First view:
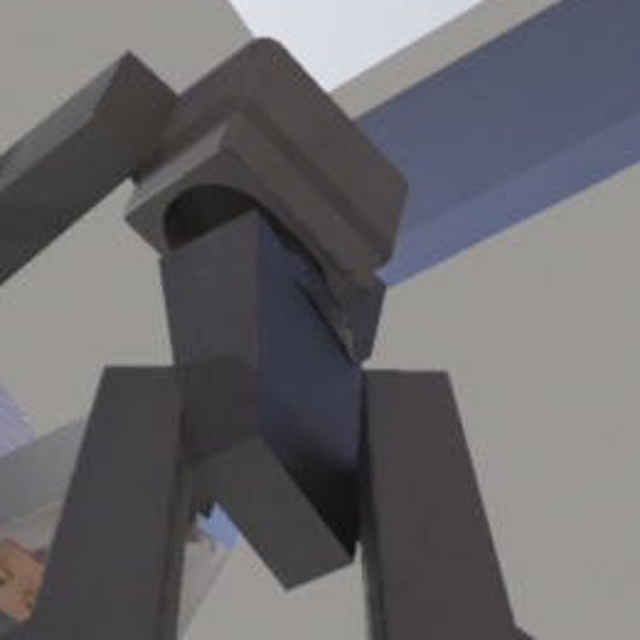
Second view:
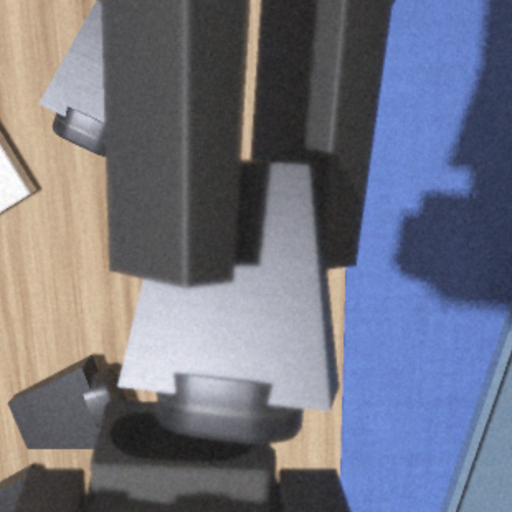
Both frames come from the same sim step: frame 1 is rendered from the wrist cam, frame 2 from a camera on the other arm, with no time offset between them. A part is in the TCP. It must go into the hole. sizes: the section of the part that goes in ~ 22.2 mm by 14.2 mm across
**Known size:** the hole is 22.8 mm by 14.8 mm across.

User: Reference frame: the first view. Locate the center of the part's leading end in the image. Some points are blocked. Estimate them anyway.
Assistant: (276, 305)
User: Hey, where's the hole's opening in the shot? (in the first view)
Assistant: (245, 257)
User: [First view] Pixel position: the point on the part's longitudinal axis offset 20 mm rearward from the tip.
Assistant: (275, 404)
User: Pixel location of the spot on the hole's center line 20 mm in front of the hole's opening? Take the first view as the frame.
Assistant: (202, 370)
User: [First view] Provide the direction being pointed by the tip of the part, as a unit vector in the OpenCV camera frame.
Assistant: [0.01, -0.55, 0.84]
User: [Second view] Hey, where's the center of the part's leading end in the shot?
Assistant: (228, 425)
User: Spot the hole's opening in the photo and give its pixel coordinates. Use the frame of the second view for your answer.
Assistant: (183, 433)
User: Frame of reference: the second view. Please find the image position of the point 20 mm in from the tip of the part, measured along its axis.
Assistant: (236, 294)
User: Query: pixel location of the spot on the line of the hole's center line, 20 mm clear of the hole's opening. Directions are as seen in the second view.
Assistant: (183, 315)
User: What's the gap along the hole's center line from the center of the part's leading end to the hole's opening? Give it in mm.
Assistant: 2.0 mm
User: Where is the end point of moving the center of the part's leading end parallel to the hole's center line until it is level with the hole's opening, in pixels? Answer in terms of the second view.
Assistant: (227, 436)
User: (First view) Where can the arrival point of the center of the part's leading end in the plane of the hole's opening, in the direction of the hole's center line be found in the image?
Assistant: (280, 295)
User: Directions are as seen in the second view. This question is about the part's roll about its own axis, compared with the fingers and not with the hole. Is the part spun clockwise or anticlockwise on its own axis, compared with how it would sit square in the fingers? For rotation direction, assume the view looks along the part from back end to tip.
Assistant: anticlockwise
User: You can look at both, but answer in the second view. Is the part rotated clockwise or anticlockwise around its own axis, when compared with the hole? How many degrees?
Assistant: 12° clockwise
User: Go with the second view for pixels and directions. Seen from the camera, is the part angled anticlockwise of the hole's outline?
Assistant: No
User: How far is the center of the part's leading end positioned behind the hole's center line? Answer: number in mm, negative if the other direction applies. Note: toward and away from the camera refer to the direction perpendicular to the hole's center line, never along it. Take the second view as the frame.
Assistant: -0.6
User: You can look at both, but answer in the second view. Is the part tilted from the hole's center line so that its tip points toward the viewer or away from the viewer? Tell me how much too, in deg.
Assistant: 15° toward
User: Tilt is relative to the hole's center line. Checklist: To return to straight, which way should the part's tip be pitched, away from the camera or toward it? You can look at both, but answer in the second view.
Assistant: The tip should be pitched 15° away from the camera.
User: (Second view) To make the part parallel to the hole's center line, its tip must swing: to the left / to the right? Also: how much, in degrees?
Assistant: 2° right
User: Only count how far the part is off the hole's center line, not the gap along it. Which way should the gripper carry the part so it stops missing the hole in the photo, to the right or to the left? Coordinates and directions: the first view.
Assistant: It should carry it to the left.
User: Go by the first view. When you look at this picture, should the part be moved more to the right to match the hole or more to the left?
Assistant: left
